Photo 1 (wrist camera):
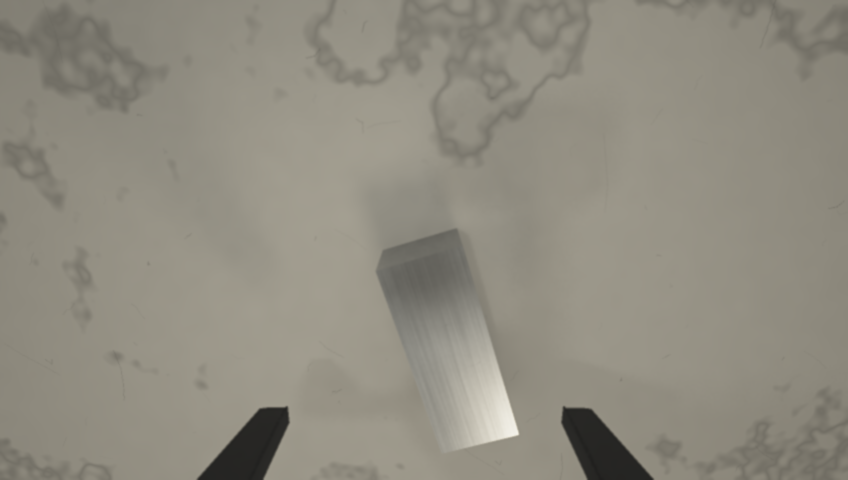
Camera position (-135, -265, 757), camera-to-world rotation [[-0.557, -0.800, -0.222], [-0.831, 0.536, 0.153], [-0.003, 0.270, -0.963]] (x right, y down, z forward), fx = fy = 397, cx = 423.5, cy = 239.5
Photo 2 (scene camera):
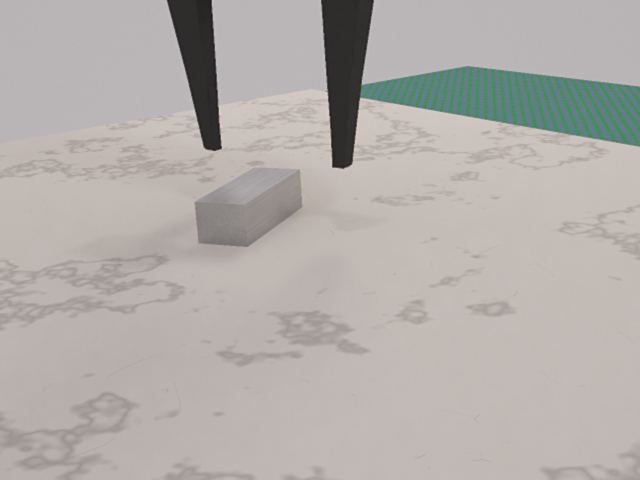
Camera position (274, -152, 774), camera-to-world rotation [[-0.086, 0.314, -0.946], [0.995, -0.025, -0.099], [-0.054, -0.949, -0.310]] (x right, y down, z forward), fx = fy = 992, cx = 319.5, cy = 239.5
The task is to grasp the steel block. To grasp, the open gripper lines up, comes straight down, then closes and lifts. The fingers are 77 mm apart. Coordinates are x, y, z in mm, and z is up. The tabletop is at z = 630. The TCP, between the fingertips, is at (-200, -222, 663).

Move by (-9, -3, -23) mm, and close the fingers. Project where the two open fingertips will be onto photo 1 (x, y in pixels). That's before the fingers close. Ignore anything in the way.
(335, 382) and (561, 382)

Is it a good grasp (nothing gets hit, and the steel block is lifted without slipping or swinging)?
Yes.
